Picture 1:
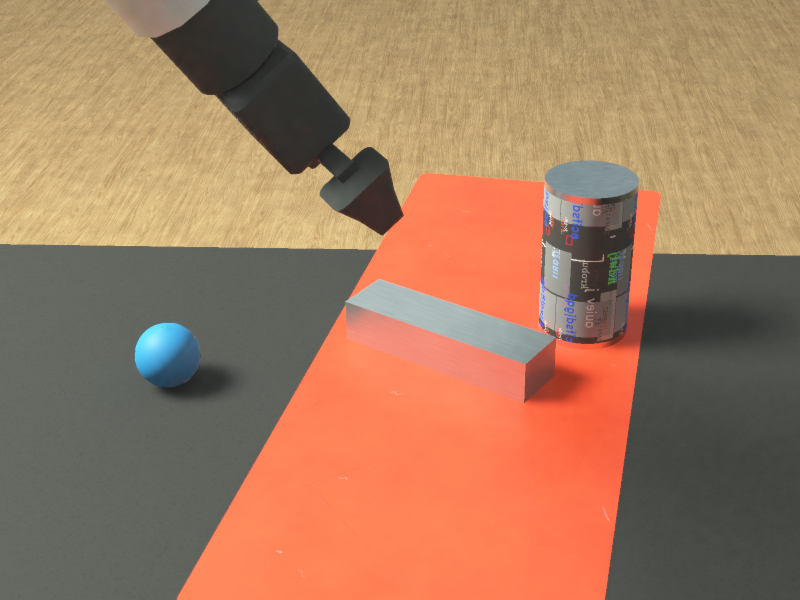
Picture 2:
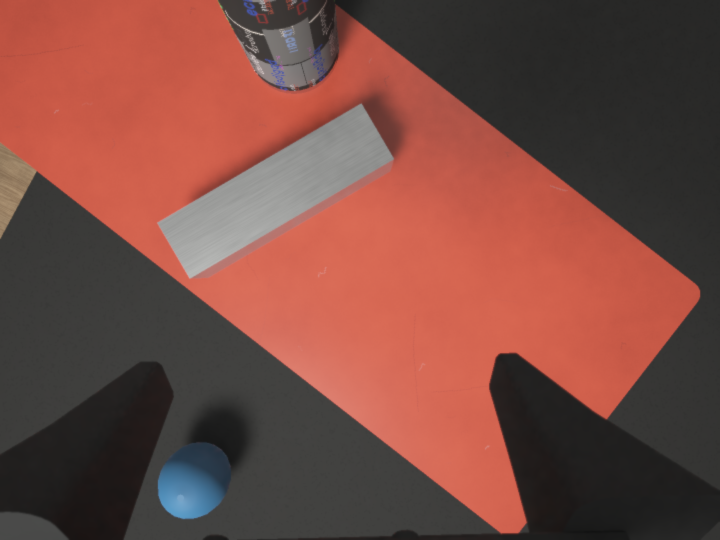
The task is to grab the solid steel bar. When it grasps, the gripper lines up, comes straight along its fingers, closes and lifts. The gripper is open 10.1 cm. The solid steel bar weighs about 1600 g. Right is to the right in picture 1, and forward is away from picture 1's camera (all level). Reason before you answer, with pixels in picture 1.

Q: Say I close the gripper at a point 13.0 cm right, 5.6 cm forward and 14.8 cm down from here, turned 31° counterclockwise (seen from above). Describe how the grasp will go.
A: Open fingertips: [487, 325] and [615, 365]
Their height above the table: 2.0 cm
Way in: a finger hits the solid steel bar at [468, 321].
Answer: A finger hits the solid steel bar on the way in.
